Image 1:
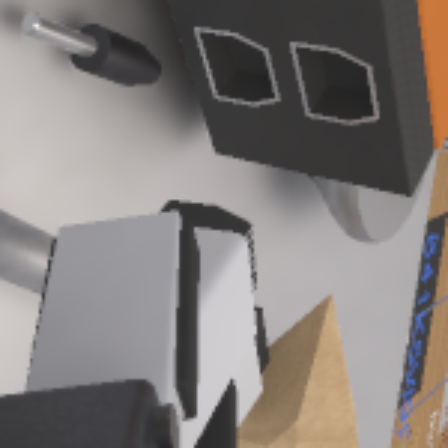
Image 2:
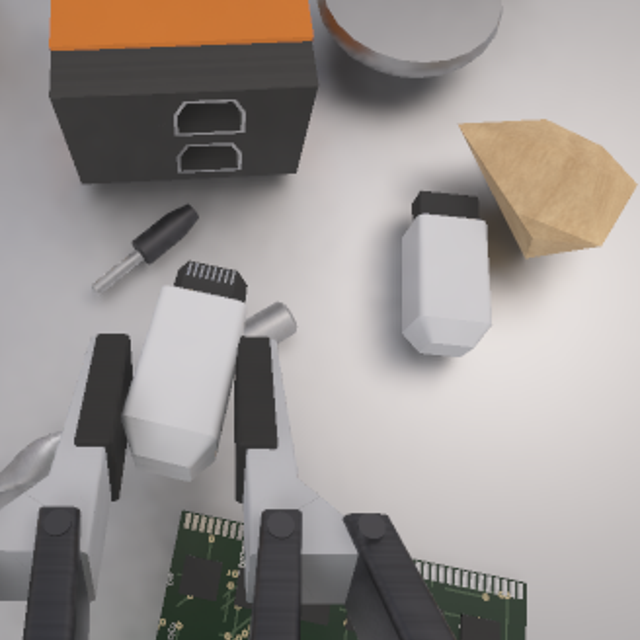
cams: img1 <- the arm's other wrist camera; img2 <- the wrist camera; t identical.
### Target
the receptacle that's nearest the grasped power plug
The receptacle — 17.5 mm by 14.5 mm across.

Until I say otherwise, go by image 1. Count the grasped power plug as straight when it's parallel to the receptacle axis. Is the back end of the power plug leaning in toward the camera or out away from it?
toward
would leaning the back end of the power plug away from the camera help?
yes
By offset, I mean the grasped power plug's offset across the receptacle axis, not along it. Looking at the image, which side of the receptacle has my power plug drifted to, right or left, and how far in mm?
Left, 2.7 mm
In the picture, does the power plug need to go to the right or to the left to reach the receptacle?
It needs to go to the right.
